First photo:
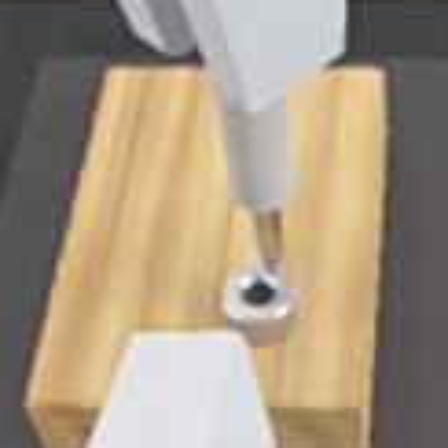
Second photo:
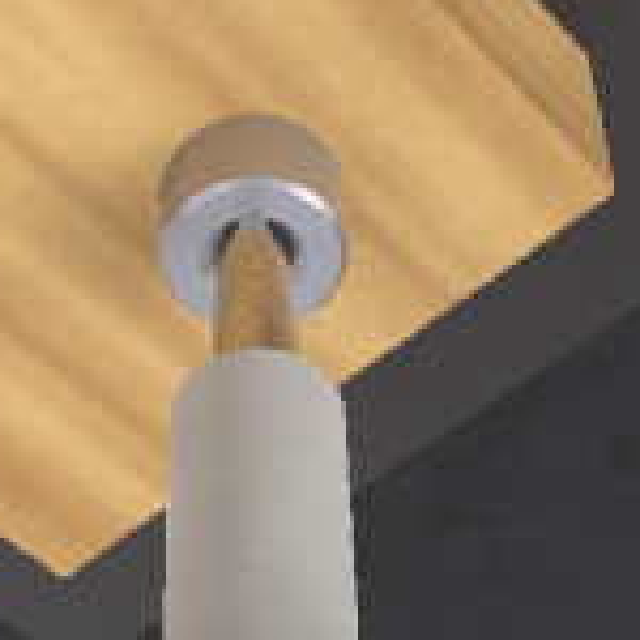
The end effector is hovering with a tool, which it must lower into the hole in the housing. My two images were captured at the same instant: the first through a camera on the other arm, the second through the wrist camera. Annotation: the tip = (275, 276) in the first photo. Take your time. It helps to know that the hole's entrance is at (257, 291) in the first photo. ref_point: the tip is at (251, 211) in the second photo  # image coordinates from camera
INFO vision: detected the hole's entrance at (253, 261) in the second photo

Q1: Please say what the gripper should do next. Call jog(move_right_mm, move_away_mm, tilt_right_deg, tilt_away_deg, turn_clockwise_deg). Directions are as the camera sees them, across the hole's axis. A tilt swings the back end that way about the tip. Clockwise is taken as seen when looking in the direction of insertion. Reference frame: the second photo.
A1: jog(0.0, 3.8, 0, 2, 0)
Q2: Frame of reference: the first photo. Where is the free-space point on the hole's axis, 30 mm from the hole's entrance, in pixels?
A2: (229, 153)
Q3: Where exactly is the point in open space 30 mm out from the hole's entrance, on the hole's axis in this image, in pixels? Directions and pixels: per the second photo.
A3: (260, 620)
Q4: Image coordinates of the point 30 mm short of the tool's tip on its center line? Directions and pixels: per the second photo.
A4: (259, 556)
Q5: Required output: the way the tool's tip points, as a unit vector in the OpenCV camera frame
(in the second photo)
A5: [0.03, -0.75, 0.66]
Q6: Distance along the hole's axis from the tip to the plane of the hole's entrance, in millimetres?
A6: 0.2 mm
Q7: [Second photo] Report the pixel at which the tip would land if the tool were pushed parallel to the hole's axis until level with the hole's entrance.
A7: (251, 209)
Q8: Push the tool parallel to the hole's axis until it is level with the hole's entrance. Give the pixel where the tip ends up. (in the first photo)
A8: (275, 276)
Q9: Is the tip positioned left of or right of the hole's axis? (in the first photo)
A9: right
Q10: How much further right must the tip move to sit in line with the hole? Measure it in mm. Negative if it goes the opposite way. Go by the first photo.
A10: -3.1
